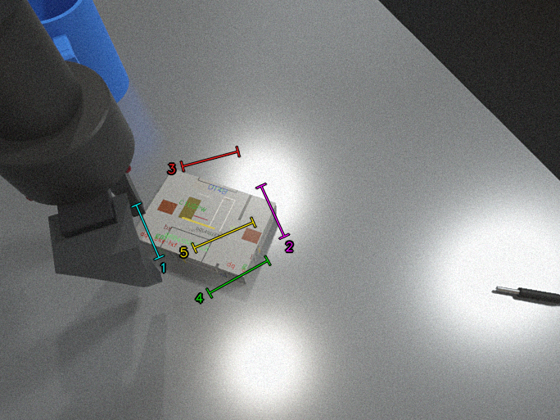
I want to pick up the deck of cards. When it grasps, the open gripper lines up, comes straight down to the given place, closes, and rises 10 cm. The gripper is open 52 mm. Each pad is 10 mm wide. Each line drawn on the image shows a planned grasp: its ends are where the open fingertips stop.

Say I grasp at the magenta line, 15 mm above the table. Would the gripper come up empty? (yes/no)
yes
